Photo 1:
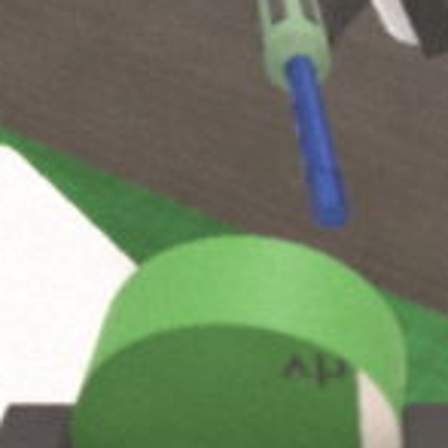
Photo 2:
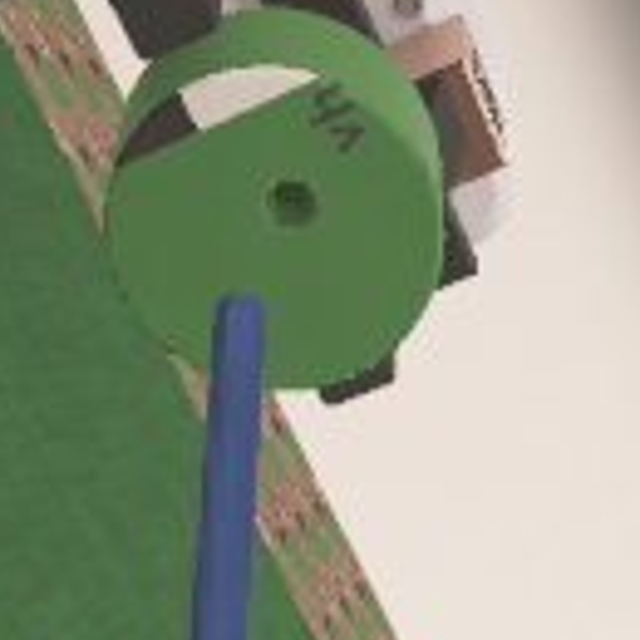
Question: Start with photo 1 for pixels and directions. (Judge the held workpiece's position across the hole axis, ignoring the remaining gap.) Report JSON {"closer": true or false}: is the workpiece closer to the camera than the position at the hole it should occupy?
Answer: {"closer": false}
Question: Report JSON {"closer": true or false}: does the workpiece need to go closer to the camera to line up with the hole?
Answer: {"closer": true}
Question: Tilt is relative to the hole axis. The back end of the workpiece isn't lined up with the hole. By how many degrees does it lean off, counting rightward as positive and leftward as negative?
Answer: -9°
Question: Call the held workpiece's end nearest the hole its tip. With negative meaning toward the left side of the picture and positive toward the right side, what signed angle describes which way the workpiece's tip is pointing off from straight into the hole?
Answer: +9°
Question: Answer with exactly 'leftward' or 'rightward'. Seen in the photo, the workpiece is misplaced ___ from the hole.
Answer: rightward
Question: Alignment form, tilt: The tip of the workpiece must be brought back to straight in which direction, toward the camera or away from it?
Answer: The tip must be brought back 8° away from the camera.
